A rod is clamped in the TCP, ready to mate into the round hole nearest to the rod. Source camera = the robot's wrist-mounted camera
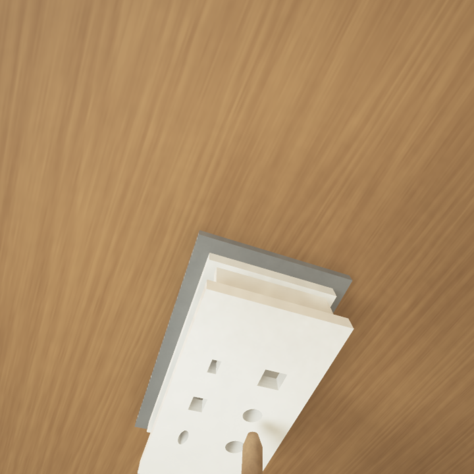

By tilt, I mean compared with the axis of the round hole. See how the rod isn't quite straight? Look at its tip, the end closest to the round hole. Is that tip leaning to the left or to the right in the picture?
Right

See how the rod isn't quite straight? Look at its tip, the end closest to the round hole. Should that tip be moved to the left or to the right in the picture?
Left

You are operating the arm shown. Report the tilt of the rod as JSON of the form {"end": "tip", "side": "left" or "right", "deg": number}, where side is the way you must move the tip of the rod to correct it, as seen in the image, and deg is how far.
{"end": "tip", "side": "left", "deg": 6}

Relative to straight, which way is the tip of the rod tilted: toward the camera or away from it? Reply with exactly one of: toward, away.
toward
